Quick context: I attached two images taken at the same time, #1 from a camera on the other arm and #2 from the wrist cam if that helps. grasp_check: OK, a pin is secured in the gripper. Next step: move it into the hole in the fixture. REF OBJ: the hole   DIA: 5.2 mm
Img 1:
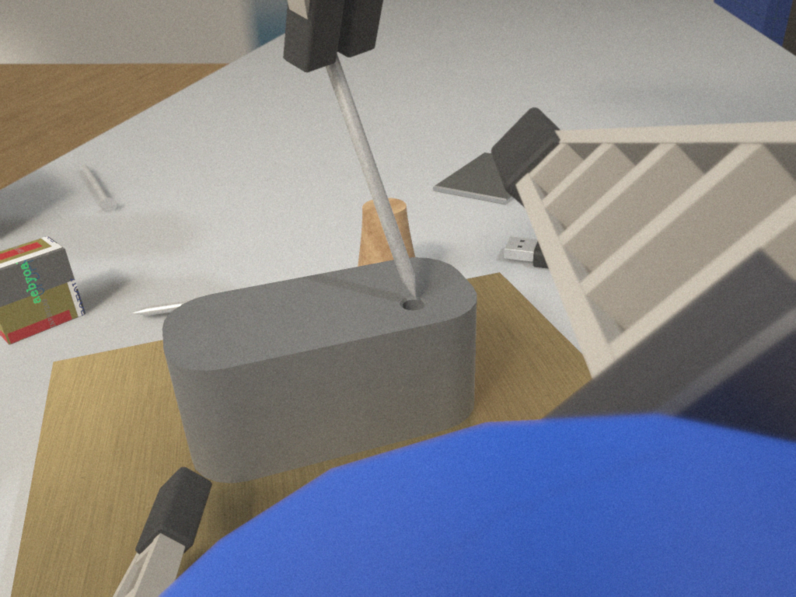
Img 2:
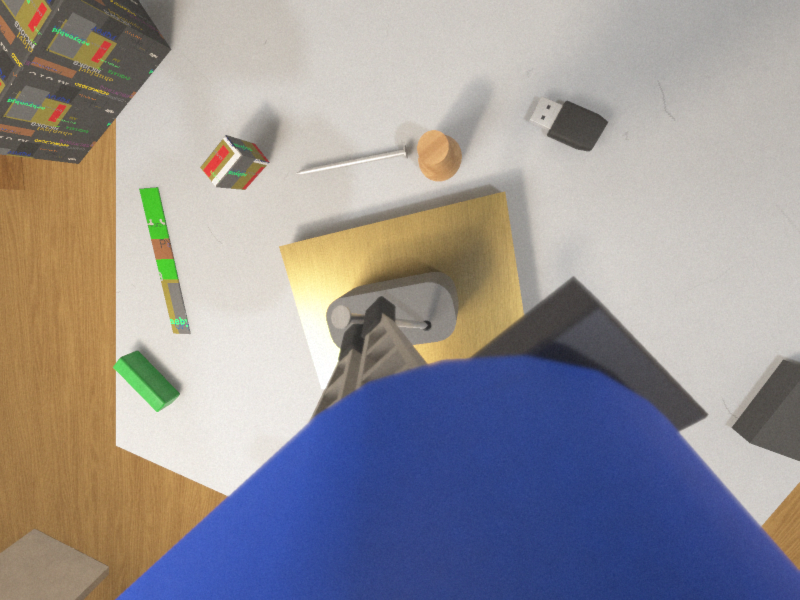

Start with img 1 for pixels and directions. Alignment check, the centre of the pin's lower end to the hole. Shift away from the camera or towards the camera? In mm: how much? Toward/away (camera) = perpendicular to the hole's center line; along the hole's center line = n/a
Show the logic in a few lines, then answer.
Img 1: tip at (415, 298), hole at (413, 303)
Img 2: tip at (427, 325), hole at (426, 325)
Let g be the gap along the axis, d the offset away from img 1's camera, and s the offset to the right in img 1
s ≈ 0.5 mm
In img 1 it looks 1.2 mm out along the axis: 0.86 g + 0.51 d = 1.2
In img 2 it looks -0.1 mm out along the axis: 0.36 g - 0.91 d - 0.23 s = -0.1
Solving: g = 1.1 mm, d = 0.4 mm
Answer: 0.4 mm towards
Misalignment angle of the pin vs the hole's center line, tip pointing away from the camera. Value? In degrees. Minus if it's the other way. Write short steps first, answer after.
If it were straight, the pin would be seen about 60° from end-on
It's seen about 79° from end-on
Its tail end leans 79 - 60 = 19° away from the camera, so its tip points towards the camera
Answer: -19
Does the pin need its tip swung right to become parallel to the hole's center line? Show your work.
Tip at (415, 298)
50 mm back along its center line: (340, 86)
If it were straight, that would be at (408, 77)
The difference has a component of 72.1 px left
At about 4.83 px/mm, that's 72.1 / 4.83 = 14.9 mm
Its tail end leans asin(14.9 / 50) = 17° that way, so its tip points right
Answer: No
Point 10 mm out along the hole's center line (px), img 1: (412, 265)
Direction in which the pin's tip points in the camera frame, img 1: [0.33, 0.92, 0.19]
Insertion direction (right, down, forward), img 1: [0.04, 0.86, 0.50]
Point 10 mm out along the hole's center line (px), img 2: (423, 332)
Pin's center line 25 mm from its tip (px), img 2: (406, 323)
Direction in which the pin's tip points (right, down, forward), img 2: [0.45, 0.11, 0.88]
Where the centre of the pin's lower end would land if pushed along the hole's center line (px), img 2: (427, 324)
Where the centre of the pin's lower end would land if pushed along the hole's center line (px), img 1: (415, 302)
